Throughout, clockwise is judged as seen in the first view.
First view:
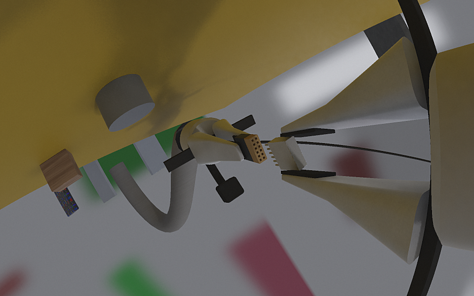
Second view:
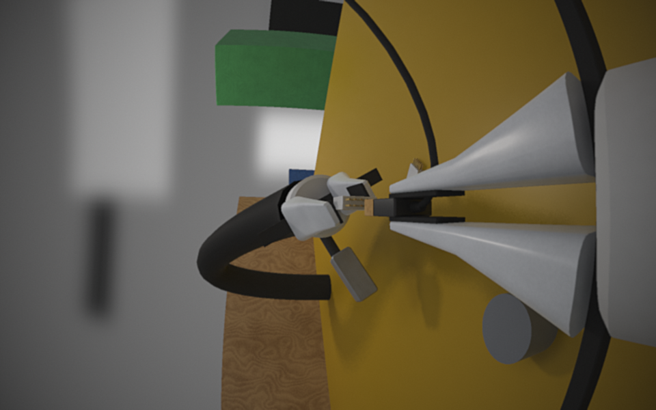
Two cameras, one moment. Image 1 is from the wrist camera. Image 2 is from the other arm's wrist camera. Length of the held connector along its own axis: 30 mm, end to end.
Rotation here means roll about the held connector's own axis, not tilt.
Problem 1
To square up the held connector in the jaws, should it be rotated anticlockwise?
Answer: No

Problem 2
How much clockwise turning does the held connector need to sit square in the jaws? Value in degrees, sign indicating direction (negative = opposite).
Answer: 30.4

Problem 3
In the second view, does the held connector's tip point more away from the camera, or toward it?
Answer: Toward
